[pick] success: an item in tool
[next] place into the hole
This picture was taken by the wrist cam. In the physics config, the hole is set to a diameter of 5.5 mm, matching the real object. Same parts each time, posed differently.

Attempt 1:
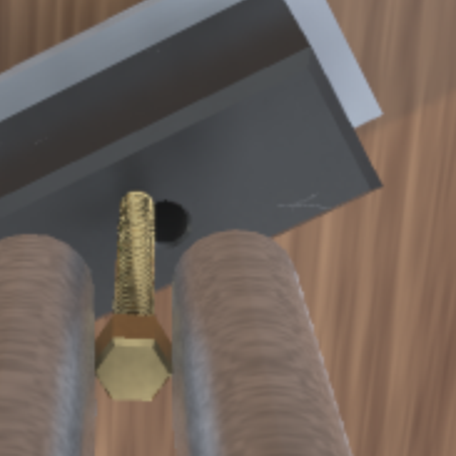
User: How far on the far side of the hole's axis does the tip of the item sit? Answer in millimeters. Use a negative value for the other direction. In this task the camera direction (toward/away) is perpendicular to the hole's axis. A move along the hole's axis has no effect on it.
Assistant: -2.8
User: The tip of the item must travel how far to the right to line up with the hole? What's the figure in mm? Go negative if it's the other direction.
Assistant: +3.1
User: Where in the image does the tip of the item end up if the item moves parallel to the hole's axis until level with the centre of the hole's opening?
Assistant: [136, 204]

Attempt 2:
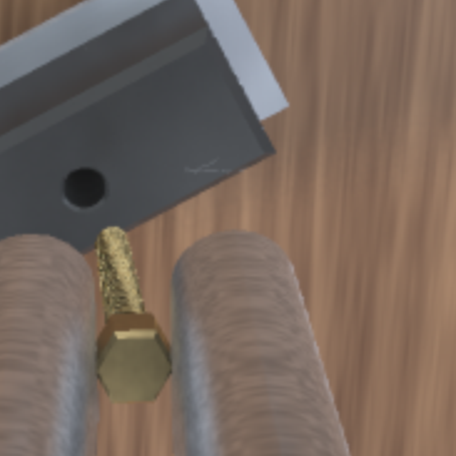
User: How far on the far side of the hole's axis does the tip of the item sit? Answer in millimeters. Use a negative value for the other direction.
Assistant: 0.0
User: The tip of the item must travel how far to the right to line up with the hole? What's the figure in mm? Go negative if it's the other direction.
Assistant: -3.3
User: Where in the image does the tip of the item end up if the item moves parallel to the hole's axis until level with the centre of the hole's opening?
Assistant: [109, 189]

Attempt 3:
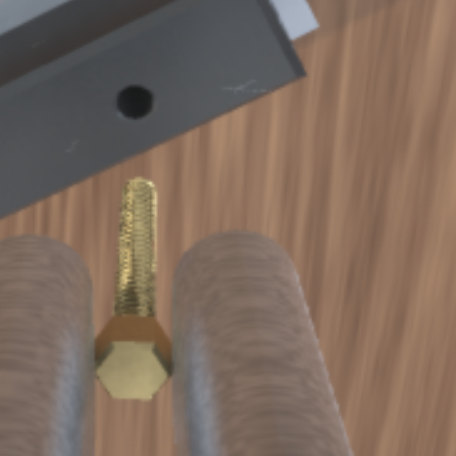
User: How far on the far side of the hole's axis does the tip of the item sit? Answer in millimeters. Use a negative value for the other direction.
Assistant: -4.2
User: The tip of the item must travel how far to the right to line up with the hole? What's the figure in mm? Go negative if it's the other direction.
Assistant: -0.2
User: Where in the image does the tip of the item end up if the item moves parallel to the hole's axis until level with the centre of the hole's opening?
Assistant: [135, 78]

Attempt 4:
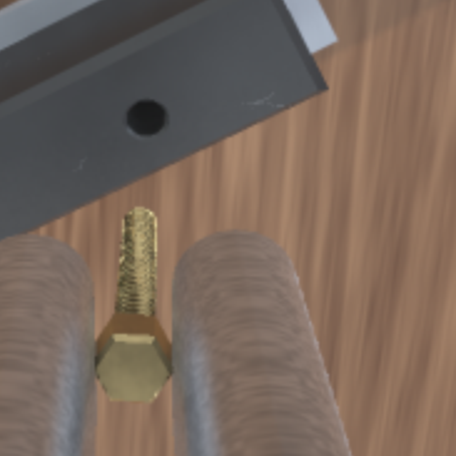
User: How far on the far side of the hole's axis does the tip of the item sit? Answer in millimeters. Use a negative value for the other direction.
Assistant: +1.9
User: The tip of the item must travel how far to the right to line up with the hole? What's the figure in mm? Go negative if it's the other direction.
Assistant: +1.4
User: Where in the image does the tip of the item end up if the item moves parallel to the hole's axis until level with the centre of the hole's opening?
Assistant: [137, 132]

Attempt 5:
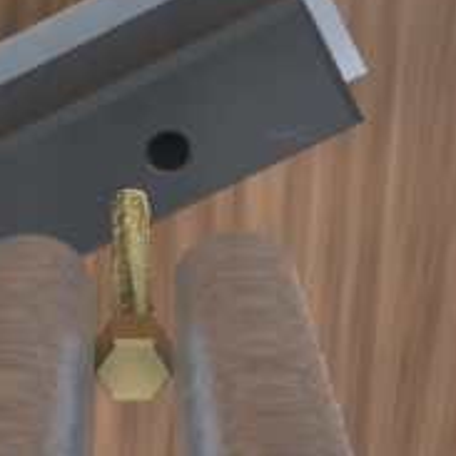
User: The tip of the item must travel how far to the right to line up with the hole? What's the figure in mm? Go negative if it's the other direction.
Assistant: +4.9
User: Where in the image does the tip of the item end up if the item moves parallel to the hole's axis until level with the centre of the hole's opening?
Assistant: [130, 154]

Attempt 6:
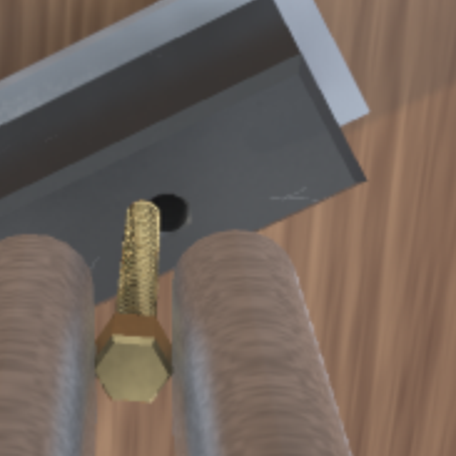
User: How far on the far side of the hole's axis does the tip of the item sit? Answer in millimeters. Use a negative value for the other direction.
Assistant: -5.9
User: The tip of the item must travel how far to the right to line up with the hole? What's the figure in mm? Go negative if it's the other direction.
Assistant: +2.8
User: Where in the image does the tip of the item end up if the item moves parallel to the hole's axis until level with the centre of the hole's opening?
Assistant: [141, 175]

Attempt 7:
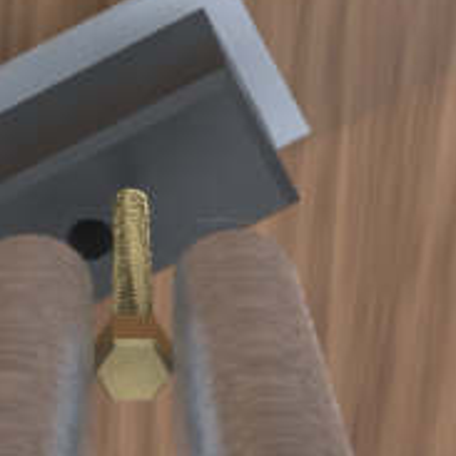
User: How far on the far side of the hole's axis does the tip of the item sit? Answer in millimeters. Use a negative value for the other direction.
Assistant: -6.6
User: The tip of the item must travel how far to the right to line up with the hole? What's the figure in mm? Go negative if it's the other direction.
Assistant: -4.9
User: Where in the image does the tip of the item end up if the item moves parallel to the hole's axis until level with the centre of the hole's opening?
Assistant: [129, 190]

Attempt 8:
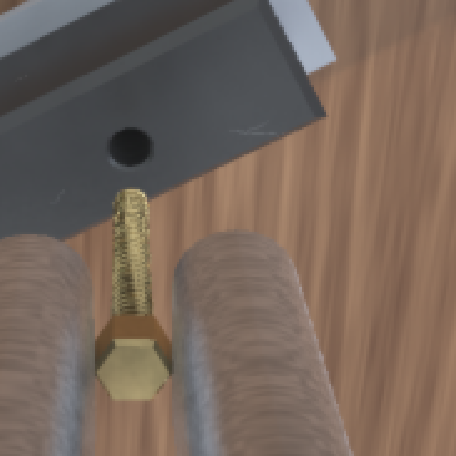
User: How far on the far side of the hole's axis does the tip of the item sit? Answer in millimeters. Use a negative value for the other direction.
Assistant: 0.0
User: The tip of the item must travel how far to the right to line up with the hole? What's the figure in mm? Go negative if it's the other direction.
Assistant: 0.0
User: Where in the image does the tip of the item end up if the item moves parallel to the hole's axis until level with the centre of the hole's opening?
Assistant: [130, 149]
